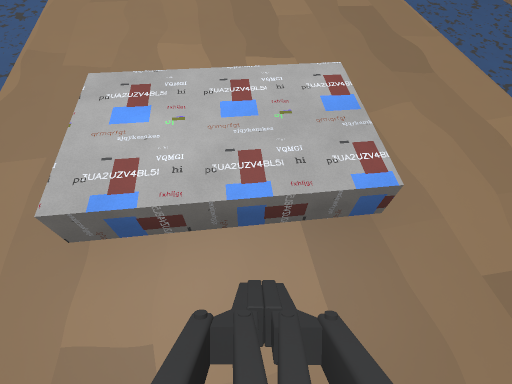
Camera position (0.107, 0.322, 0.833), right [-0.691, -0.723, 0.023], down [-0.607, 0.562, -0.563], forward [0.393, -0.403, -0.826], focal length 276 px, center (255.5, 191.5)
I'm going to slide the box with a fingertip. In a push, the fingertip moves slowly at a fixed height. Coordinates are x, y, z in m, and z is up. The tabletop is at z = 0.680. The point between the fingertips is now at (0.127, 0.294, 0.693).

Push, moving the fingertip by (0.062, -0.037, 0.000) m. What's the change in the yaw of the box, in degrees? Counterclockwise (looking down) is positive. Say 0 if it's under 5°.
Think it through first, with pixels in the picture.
The push goes from (261, 295) to (234, 180).
In the picture, it goes mostly up.
The center of mass is at (225, 138).
The push's line passes through the center of mass.
Pushing up, through the center of mass, slides it with almost no turn.
Answer: 0
